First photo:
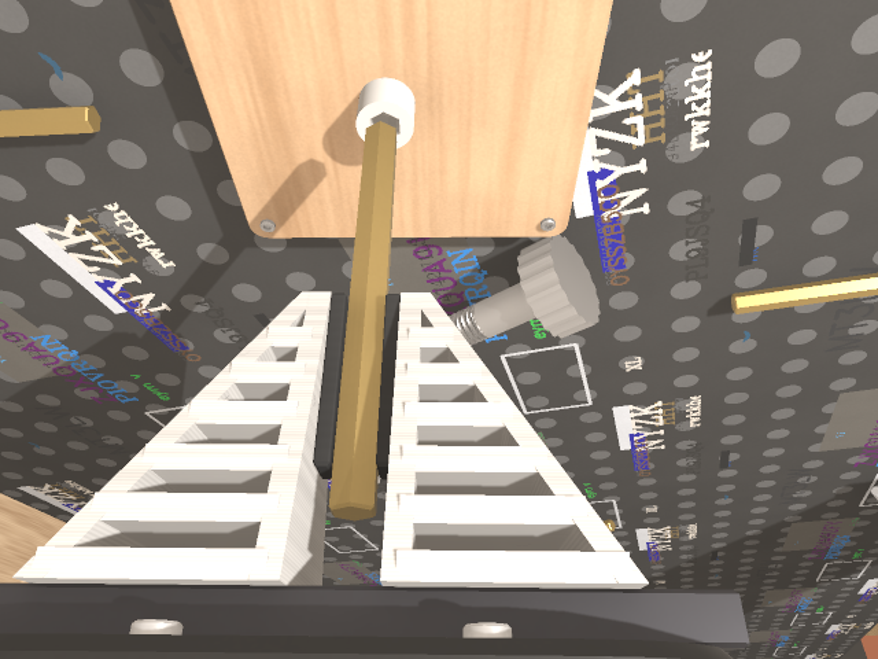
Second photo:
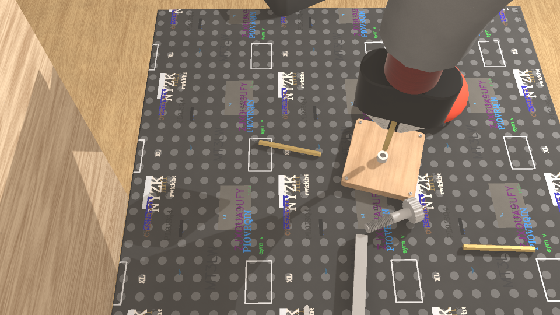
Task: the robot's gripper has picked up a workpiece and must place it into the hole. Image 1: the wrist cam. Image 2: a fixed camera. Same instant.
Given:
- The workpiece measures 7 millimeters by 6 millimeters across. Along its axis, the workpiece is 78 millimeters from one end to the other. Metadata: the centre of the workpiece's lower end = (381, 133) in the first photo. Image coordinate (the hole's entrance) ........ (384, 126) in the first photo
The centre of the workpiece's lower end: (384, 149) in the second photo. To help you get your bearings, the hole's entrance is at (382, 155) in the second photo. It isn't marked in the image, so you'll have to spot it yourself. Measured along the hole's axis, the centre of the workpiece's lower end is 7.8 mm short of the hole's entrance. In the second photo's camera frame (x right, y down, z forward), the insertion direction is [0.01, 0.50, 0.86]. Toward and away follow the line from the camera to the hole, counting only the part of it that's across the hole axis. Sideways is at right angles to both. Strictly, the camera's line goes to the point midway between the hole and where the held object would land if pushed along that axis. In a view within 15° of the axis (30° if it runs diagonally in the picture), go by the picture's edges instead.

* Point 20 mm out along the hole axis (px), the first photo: (379, 190)
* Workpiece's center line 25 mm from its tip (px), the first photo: (374, 224)
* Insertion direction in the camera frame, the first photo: [0.01, -0.81, 0.59]
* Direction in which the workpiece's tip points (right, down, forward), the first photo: [0.00, -0.83, 0.56]
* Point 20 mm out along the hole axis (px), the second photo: (385, 146)
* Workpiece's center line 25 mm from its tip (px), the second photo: (388, 138)
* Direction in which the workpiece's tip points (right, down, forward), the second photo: [0.01, 0.48, 0.88]
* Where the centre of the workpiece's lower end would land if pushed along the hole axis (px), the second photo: (383, 152)
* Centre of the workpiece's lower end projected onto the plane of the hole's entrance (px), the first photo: (383, 110)

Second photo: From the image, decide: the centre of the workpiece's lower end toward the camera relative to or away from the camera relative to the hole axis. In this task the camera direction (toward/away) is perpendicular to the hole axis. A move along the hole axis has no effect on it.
Away

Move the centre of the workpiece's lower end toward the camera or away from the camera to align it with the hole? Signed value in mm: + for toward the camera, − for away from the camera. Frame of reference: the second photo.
+4.0

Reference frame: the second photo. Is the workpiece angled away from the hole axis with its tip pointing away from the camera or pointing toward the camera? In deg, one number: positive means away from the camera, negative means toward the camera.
+1

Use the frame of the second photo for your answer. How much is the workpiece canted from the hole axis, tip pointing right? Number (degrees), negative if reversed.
-1

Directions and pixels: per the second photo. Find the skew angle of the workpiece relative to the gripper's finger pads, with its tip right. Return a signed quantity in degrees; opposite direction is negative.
-1

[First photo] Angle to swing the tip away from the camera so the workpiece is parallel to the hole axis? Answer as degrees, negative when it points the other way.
+1
